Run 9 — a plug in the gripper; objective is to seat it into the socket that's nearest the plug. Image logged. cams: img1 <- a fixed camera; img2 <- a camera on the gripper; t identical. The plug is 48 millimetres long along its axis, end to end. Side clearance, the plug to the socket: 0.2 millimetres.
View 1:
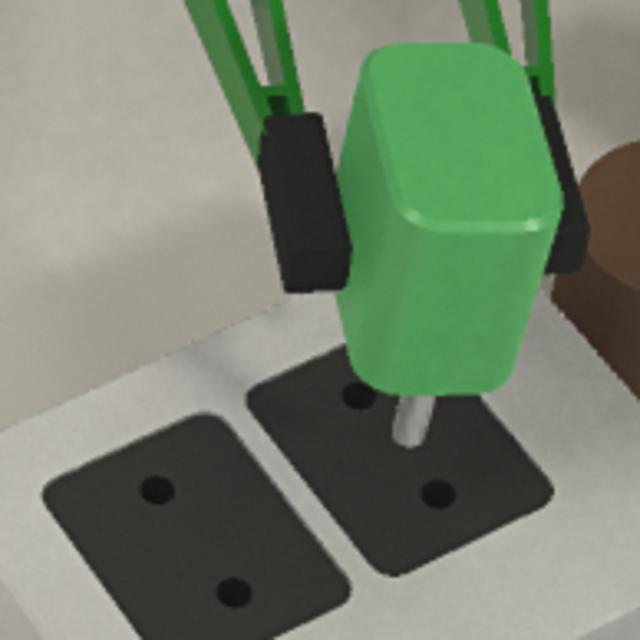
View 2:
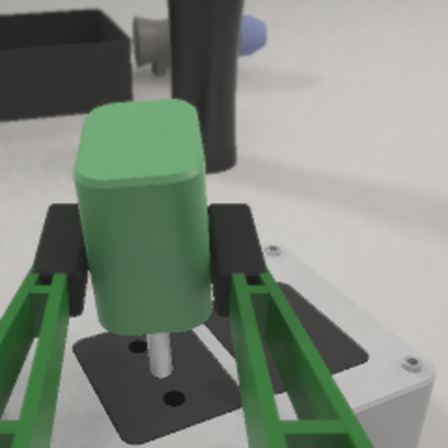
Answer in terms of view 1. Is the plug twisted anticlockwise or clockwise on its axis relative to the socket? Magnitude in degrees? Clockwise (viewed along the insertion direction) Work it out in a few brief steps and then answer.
Across its leading end, its midline runs from [379, 382] to [409, 382]
Matched to the socket, that would run from [381, 387] to [407, 377]
So it's rolled about 25° clockwise
=> 25° clockwise

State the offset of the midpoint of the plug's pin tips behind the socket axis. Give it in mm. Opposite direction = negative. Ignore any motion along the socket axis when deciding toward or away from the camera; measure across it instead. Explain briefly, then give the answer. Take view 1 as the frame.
View 1: leading end at [394, 382], socket at [398, 444]
View 2: leading end at [160, 339], socket at [155, 371]
Let g be the gap along the axis, d the offset away from view 1's camera, and s the offset to the right in view 1
s ≈ -2.0 mm
In view 1 it looks 8.1 mm out along the axis: 0.6 g + 0.8 d = 8.1
In view 2 it looks 6.6 mm out along the axis: 0.75 g - 0.63 d + 0.21 s = 6.6
Solving: g = 11.0 mm, d = 1.9 mm
=> 1.9

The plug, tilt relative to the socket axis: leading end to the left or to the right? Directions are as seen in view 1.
left

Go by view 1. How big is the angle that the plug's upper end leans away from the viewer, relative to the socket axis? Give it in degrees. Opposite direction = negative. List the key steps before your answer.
If it were straight, the plug would be seen about 38° from end-on
It's seen about 43° from end-on
Its upper end leans 43 - 38 = 5° away from the viewer, so its leading end points toward the viewer
=> 5

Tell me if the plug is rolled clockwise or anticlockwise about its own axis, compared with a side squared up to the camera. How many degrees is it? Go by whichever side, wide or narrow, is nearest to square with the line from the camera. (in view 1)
21° anticlockwise

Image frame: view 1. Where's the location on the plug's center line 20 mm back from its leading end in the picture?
[421, 281]

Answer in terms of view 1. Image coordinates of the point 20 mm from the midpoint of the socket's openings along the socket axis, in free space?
[415, 354]

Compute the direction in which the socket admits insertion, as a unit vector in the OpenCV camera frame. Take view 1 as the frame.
[0.01, 0.62, 0.78]

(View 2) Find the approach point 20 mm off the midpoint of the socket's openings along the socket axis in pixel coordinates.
[153, 297]

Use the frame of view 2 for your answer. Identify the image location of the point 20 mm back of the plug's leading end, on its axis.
[152, 263]

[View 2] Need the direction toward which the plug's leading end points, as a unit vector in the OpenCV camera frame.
[0.09, 0.84, 0.53]

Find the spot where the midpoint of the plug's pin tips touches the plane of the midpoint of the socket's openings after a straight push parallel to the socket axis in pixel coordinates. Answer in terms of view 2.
[161, 378]

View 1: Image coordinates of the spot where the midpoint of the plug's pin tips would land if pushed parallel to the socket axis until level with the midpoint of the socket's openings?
[385, 431]
